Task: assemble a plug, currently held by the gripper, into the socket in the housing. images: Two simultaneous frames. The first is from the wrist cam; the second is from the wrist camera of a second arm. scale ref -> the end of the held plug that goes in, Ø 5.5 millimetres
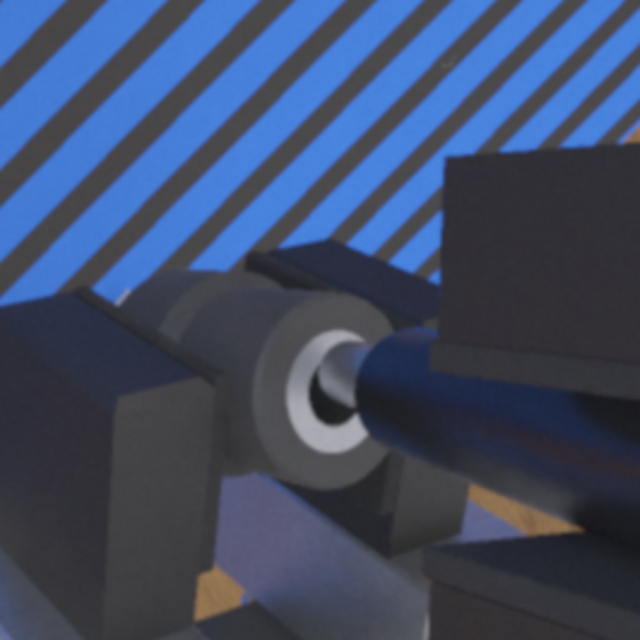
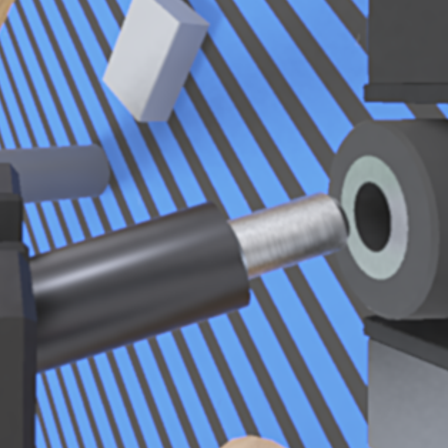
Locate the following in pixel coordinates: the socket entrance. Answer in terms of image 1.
[335, 391]
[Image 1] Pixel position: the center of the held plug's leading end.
[345, 370]
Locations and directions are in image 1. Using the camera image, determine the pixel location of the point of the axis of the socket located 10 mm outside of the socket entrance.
[426, 407]
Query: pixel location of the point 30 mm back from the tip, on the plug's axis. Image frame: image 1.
[586, 443]
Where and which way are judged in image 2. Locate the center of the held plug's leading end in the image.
[338, 217]
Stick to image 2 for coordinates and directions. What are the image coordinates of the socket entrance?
[372, 216]
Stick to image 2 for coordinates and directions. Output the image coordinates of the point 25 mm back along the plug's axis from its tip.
[80, 299]
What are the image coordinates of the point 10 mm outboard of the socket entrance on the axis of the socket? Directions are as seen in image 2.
[263, 218]
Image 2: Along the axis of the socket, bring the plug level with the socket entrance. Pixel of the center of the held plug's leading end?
[358, 217]
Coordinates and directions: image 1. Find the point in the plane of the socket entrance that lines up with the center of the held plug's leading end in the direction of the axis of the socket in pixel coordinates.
[328, 367]
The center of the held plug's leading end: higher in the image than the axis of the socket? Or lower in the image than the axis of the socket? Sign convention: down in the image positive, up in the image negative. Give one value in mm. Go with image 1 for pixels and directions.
-2.0
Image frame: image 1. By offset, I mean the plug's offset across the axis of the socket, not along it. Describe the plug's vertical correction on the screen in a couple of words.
Move it down
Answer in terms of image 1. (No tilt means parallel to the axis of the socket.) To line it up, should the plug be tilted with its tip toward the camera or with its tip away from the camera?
Tilt it 15.6° with its tip toward the camera.
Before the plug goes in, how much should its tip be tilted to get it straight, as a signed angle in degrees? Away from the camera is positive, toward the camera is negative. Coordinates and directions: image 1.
-15.6°
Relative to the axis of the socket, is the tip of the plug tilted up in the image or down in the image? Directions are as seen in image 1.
up
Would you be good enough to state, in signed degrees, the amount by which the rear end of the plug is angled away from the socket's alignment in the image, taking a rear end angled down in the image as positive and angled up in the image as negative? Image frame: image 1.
+4.5°
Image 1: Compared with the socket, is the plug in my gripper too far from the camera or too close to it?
It's too close to the camera.
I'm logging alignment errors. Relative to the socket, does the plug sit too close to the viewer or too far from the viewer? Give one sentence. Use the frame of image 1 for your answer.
It sits too close to the viewer.
